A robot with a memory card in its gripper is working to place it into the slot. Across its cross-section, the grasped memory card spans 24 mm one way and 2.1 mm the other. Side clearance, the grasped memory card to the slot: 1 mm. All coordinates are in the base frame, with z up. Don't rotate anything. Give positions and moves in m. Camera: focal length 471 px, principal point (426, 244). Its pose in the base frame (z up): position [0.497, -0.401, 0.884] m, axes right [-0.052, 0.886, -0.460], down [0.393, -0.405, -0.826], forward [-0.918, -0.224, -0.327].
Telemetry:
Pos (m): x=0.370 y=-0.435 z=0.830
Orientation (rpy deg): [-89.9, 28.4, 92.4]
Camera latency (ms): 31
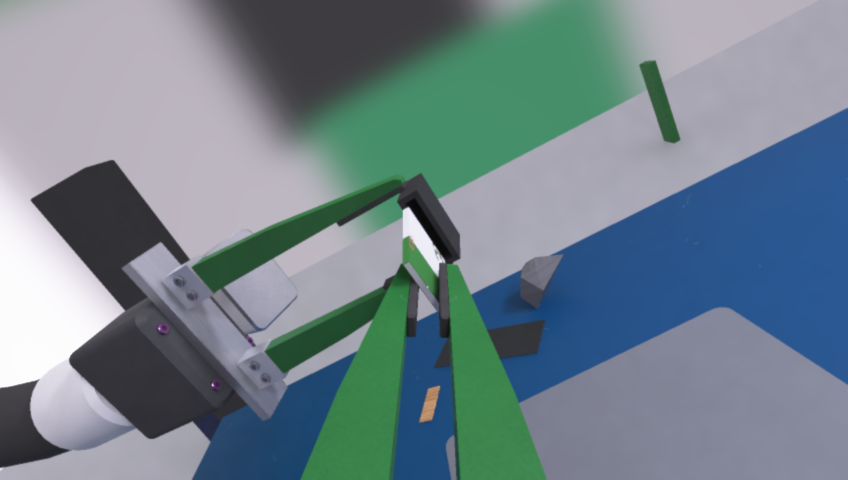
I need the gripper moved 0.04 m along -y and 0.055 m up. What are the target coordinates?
x=0.370 y=-0.475 z=0.885
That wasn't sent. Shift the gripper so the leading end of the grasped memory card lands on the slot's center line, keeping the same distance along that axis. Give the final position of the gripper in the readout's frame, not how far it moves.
x=0.370 y=-0.435 z=0.827
